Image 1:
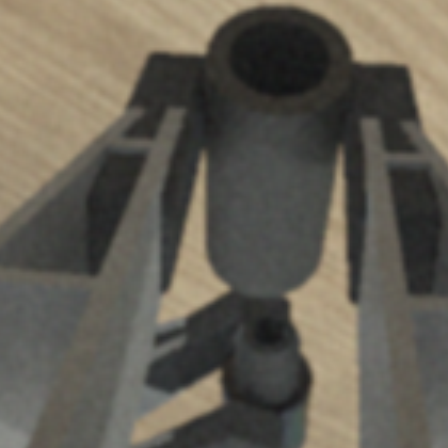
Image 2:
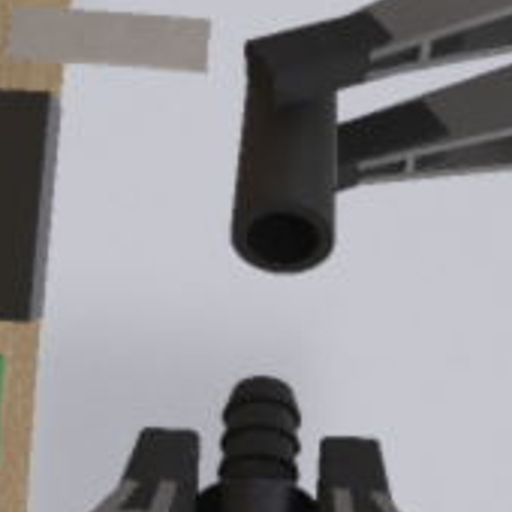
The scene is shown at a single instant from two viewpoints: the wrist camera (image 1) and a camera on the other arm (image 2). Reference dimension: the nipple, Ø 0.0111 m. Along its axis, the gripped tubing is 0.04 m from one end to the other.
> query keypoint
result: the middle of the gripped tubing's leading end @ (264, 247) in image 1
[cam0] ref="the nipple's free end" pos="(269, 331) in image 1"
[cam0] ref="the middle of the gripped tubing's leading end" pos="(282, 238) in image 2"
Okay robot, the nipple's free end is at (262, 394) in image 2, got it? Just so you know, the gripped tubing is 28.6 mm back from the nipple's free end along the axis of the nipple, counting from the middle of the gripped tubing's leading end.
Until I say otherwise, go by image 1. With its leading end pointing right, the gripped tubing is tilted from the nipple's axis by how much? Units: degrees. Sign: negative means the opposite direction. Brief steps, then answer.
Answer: Leading end at (264, 247)
30 mm back along its center line: (275, 115)
If it were straight, that would be at (268, 111)
The difference has a component of 7.3 px right
At about 8.42 px/mm, that's 7.3 / 8.42 = 0.9 mm
Its tail end leans asin(0.9 / 30) = 2° that way, so its leading end points left
Answer: -2

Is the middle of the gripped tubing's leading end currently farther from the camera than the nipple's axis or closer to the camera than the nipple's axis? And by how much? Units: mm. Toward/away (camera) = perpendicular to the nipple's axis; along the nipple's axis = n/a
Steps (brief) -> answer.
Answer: Image 1: leading end at (264, 247), nipple at (269, 331)
Image 2: leading end at (282, 238), nipple at (262, 394)
Let g be the gap along the axis, d the offset away from image 1's camera, and s the offset to the right in image 1
s ≈ -1.2 mm
In image 1 it looks 11.8 mm out along the axis: 0.47 g + 0.88 d + 0.01 s = 11.8
In image 2 it looks 24.1 mm out along the axis: 0.82 g + 0.01 d - 0.57 s = 24.1
Solving: g = 28.6 mm, d = -1.8 mm
Answer: Closer, 1.8 mm

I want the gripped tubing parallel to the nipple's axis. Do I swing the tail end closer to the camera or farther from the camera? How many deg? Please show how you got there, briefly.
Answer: If it were straight, the gripped tubing would be seen about 32° from end-on
It's seen about 31° from end-on
Its tail end leans 32 - 31 = 1° closer to the camera, so its leading end points farther from the camera
Answer: Farther, 1°

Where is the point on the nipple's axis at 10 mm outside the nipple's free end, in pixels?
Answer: (270, 301)

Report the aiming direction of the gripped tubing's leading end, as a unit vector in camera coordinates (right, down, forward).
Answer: [0.01, 0.70, 0.71]

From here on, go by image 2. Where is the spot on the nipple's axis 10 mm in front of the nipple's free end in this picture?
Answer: (265, 337)

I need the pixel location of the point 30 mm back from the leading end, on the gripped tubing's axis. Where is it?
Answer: (289, 120)

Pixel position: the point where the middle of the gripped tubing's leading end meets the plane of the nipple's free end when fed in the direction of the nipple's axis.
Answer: (276, 389)

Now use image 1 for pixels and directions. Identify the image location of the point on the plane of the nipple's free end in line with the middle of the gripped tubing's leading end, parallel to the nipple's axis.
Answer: (261, 340)
